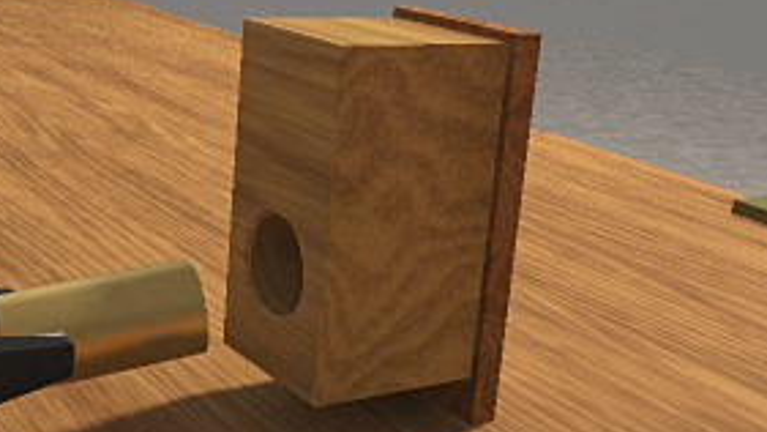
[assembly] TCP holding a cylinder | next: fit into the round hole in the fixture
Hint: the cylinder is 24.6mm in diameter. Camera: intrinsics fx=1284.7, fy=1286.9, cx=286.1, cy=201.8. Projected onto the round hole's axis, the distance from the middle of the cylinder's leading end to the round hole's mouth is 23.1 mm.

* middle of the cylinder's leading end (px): (193, 305)
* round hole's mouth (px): (272, 265)
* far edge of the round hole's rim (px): (247, 269)
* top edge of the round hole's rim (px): (266, 214)
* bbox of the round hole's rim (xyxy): [246, 214, 300, 316]
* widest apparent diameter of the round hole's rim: 103 px
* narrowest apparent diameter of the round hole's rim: 52 px
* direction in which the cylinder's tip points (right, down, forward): [0.93, -0.18, 0.33]
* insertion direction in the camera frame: [0.85, -0.08, 0.52]
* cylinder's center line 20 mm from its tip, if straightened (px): (121, 315)
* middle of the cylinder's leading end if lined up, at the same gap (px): (194, 275)
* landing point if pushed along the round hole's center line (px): (271, 295)
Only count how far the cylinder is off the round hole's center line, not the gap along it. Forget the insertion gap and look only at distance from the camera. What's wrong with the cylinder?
Too far from the camera.
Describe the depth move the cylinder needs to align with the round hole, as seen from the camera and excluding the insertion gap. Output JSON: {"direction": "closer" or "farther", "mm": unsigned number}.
{"direction": "closer", "mm": 2.6}
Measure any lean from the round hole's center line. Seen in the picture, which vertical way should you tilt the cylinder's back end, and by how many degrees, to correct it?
Up, 4°
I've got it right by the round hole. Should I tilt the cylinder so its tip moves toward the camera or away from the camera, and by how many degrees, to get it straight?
Tip away from the camera, 13°
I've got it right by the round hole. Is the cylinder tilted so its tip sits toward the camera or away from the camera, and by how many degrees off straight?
Tip toward the camera, 13°
